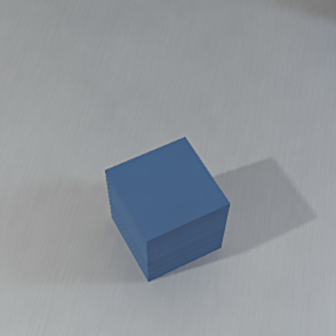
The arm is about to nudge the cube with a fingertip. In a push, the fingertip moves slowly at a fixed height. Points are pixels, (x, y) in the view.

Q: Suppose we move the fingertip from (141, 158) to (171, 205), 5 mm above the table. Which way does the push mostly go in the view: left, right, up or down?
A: down

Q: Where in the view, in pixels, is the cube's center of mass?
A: (166, 211)

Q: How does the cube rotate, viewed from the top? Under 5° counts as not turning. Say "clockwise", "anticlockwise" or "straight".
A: clockwise
